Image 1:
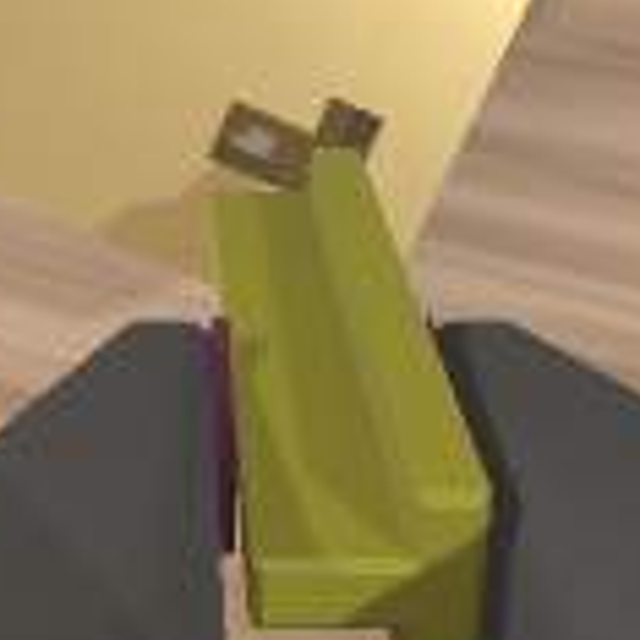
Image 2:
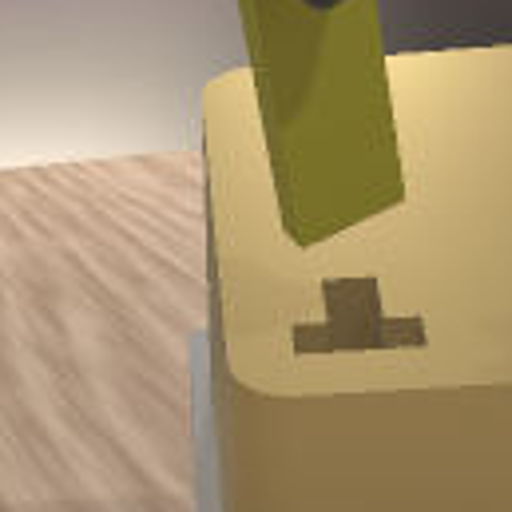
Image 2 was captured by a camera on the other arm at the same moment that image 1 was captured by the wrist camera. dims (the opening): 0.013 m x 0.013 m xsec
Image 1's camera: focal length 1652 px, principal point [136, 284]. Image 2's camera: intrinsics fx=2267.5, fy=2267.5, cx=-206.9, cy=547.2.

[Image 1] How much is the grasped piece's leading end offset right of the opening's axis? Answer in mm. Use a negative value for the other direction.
-1.2

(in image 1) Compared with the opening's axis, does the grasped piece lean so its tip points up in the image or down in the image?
Up

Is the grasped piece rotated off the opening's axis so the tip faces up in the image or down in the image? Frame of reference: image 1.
Up

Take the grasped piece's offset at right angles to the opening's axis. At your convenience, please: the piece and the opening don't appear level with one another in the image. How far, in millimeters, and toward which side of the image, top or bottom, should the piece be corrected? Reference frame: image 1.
Toward the top, 2.7 mm

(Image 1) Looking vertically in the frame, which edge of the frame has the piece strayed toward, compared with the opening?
The bottom edge

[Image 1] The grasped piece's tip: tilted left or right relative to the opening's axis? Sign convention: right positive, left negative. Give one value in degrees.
-1

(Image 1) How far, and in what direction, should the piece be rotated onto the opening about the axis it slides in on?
24 degrees clockwise

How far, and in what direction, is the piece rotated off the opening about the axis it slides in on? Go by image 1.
24 degrees counterclockwise
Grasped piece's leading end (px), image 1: [282, 213]
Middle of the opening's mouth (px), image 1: [287, 157]
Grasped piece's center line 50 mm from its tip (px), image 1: [352, 531]
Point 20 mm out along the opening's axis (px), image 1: [304, 192]
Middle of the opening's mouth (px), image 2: [354, 313]
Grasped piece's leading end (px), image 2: [325, 201]
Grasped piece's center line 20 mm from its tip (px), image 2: [295, 32]
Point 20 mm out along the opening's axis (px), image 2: [357, 143]
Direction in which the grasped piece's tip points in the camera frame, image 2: [0.30, 0.69, 0.66]
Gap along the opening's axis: 13.7 mm
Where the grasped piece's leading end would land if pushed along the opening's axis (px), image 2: [324, 315]
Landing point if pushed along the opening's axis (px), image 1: [272, 188]
